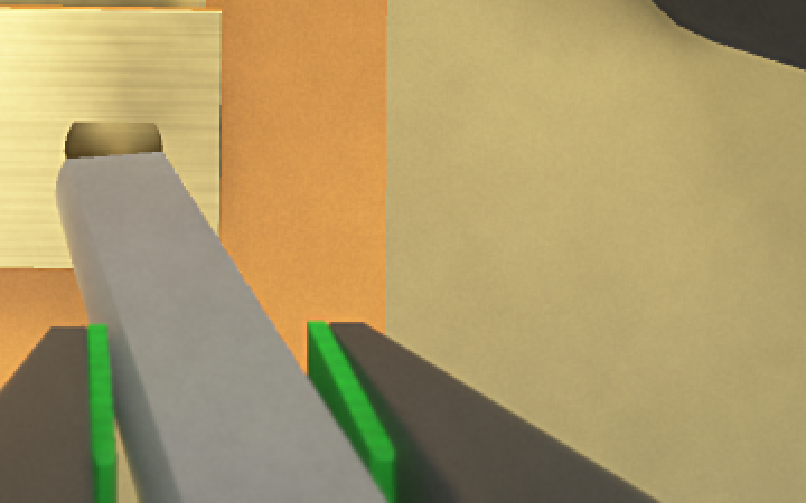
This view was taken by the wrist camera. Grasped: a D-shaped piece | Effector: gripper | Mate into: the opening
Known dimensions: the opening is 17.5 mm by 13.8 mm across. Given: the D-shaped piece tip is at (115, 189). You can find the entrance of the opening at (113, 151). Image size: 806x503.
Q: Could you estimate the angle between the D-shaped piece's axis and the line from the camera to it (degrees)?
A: 28°

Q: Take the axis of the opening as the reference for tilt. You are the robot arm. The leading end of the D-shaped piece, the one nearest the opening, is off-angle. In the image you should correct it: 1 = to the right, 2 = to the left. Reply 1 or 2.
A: 1

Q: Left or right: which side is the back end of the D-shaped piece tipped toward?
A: Right

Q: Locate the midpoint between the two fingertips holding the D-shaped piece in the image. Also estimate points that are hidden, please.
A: (206, 358)

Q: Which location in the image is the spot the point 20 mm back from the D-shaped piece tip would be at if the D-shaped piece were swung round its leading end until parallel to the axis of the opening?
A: (125, 265)

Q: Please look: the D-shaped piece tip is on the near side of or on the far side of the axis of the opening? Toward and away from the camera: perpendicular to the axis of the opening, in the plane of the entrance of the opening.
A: near side

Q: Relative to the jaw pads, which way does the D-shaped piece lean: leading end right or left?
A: left

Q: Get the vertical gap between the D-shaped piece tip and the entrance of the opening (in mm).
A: 28 mm

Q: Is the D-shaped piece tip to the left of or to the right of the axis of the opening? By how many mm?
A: left, 1 mm

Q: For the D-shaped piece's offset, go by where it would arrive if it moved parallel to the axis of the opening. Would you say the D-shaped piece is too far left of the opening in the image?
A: Yes

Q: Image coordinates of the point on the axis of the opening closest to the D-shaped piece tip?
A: (125, 229)

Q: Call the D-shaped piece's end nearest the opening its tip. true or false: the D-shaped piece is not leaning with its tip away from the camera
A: true

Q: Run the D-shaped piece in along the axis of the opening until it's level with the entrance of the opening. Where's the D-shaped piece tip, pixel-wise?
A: (105, 119)

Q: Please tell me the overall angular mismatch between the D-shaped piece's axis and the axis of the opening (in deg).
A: 9°
